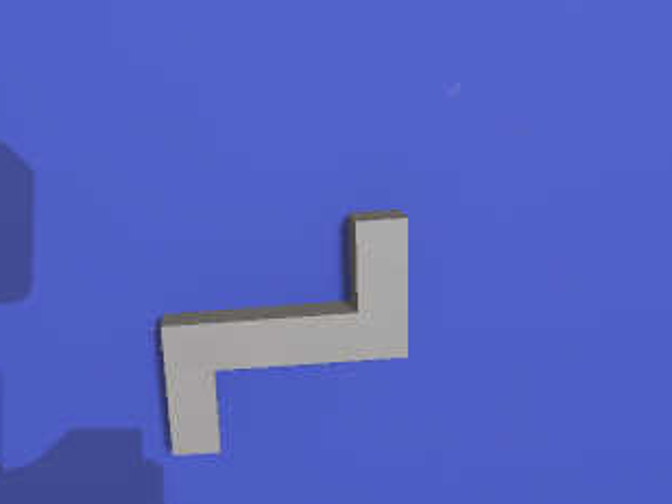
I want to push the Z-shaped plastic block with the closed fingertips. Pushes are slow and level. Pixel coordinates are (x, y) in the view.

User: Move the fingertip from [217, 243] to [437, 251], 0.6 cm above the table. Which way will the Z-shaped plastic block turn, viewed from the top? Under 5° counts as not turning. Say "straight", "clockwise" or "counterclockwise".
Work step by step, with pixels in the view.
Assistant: In the view, it goes mostly right.
The center of mass is at [283, 335].
The push's line passes above the center of mass.
Pushing right, above the center of mass, turns it clockwise.
Answer: clockwise
